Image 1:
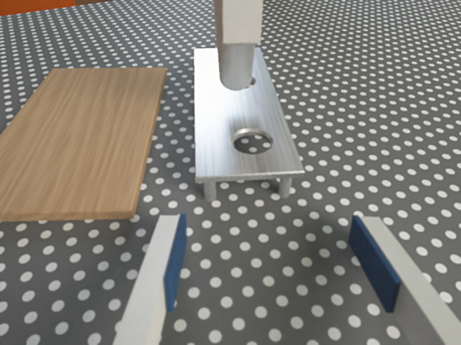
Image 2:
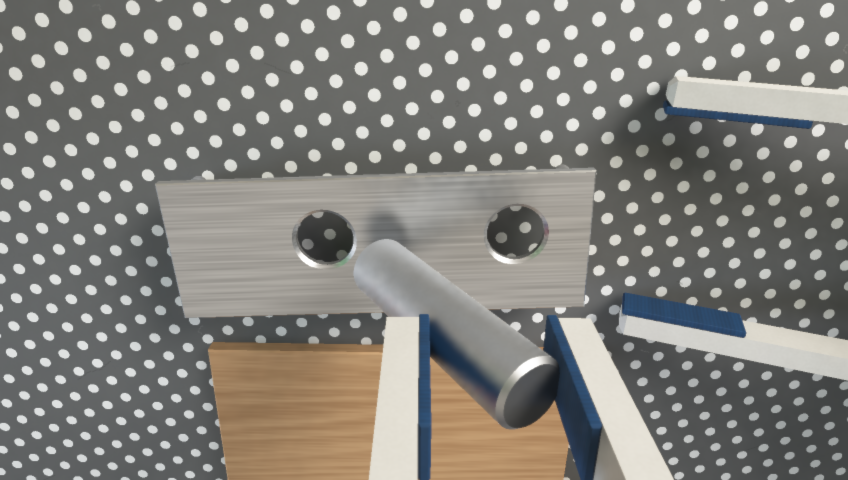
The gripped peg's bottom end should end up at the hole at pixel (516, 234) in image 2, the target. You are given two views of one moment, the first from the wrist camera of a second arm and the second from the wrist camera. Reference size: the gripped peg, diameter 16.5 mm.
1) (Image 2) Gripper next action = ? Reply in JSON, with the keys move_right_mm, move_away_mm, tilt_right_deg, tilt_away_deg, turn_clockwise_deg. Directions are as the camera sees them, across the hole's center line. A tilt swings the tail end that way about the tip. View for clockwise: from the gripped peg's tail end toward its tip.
{"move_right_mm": 39.2, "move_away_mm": -0.6, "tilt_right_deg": -31, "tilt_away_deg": -6, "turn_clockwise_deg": 0}

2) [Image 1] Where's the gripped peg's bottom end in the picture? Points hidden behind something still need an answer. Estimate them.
[235, 77]

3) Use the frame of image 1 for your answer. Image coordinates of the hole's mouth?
[251, 140]

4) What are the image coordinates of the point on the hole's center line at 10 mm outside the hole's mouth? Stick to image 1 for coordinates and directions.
[252, 121]

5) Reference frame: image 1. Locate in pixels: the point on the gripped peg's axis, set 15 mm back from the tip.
[235, 59]

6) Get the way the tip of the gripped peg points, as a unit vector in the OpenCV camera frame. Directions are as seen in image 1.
[0.01, 0.28, 0.96]

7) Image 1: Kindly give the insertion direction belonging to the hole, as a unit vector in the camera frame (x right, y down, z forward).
[0.00, 0.74, 0.67]

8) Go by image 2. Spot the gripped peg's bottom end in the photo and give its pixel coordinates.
[379, 265]

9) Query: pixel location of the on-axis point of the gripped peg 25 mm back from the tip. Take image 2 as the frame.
[427, 306]

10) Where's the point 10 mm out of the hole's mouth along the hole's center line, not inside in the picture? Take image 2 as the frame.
[521, 248]

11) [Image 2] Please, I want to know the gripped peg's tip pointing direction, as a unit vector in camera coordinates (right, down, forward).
[-0.53, -0.37, 0.77]

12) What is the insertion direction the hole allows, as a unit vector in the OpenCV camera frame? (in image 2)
[0.00, -0.40, 0.92]

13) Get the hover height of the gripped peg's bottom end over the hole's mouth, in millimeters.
10.3

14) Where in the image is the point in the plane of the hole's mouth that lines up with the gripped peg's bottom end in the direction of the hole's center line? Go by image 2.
[381, 250]

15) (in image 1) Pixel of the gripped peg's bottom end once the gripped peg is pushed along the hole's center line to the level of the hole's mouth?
[235, 96]

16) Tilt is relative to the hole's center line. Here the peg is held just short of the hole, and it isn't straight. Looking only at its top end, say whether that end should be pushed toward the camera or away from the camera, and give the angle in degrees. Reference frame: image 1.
Away from the camera, 32°

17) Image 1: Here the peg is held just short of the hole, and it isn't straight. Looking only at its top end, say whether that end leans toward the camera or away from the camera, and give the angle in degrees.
Toward the camera, 32°
